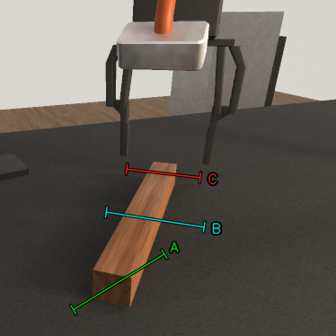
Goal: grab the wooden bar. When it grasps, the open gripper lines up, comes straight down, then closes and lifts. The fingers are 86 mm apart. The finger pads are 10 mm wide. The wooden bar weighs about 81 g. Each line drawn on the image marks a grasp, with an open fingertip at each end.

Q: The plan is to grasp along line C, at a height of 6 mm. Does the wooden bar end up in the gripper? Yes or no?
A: No
